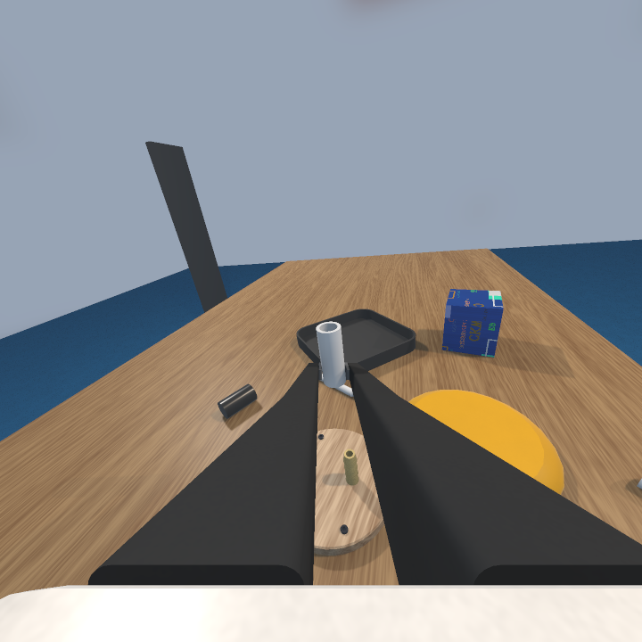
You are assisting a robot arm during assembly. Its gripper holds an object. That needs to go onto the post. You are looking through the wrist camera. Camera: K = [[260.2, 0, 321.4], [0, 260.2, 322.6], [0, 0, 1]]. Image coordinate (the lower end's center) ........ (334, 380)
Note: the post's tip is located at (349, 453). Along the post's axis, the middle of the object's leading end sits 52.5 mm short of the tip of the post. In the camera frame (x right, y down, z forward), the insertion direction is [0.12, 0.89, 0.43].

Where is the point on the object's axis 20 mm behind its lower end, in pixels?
(331, 350)
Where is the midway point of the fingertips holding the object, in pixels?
(333, 366)
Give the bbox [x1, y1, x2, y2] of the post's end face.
[343, 448, 354, 458]
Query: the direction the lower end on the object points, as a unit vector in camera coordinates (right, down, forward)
[0.12, 0.89, 0.43]
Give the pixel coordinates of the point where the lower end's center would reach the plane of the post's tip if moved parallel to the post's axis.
(343, 445)
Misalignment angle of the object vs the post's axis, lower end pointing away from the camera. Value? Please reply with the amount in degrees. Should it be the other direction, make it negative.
0
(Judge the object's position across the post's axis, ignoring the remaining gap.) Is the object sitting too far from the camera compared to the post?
Yes
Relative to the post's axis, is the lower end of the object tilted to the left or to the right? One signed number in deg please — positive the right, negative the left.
0
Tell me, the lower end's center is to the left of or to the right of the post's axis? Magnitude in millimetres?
3.3 mm left
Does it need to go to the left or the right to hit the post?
right
